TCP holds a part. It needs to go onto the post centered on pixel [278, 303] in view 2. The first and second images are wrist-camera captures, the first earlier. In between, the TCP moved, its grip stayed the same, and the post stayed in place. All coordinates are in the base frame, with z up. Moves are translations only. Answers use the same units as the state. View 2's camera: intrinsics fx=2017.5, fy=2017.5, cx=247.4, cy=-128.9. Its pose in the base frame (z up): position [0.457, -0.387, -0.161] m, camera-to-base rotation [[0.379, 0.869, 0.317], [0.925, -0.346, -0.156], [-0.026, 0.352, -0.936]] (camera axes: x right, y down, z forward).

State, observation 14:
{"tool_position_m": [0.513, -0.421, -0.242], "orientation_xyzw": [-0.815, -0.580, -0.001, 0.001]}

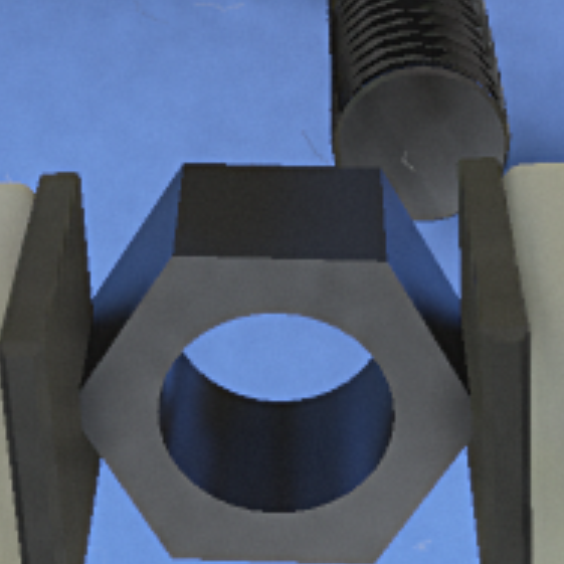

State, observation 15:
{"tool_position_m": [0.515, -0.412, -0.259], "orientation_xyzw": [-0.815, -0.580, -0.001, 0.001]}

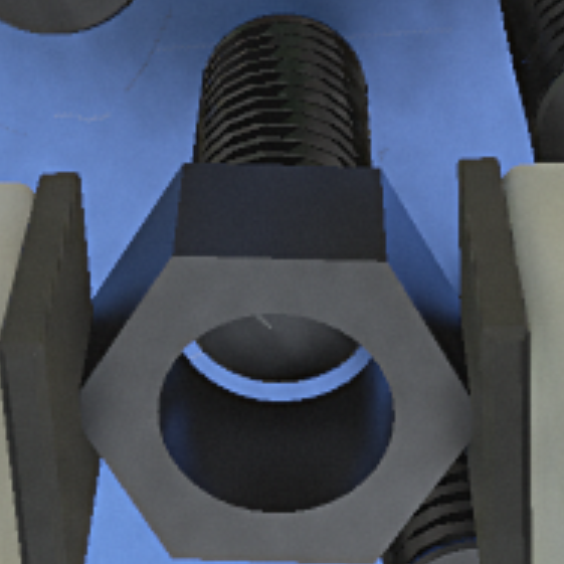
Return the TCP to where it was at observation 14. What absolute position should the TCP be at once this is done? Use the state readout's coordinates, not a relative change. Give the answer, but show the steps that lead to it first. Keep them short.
Now at [0.515, -0.412, -0.259]
Move by [-0.002, -0.009, 0.017]
x: 0.515 - 0.002 = 0.513
y: -0.412 - 0.009 = -0.421
z: -0.259 + 0.017 = -0.242
Answer: [0.513, -0.421, -0.242]
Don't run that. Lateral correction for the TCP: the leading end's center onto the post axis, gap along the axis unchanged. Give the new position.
[0.515, -0.412, -0.259]
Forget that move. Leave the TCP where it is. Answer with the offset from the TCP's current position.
[0.000, 0.000, 0.000]
